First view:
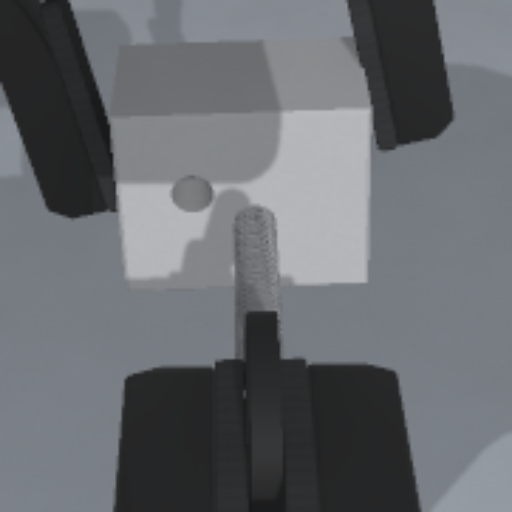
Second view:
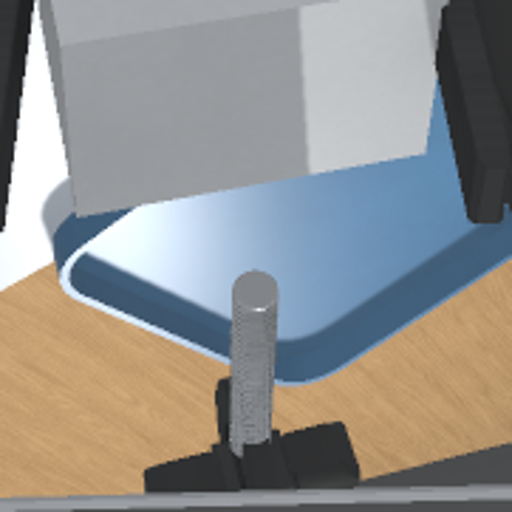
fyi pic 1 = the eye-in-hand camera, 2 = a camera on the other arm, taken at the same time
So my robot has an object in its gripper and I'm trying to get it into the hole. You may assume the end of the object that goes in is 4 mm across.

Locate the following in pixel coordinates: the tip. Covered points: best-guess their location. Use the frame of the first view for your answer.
[254, 222]
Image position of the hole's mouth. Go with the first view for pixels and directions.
[192, 194]
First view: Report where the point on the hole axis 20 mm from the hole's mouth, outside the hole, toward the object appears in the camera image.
[188, 302]
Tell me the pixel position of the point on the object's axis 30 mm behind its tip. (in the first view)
[262, 432]
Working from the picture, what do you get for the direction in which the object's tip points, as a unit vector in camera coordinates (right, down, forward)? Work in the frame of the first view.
[-0.02, -0.57, 0.82]
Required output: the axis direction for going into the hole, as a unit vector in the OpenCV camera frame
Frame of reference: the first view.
[-0.02, -0.57, 0.82]
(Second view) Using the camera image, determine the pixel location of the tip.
[255, 289]
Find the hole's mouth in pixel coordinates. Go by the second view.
[160, 110]
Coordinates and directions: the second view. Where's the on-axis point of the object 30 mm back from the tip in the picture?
[249, 473]
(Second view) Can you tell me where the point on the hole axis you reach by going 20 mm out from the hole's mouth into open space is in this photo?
[165, 264]
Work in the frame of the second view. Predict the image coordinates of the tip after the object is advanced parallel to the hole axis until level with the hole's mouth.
[260, 158]
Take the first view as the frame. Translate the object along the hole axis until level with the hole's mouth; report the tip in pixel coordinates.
[251, 137]
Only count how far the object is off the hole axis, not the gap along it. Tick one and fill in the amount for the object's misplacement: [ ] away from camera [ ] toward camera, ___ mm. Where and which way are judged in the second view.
Toward camera, 4.9 mm
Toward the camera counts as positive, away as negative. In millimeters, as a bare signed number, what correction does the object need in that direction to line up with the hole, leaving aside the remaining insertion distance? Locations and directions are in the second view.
-4.9
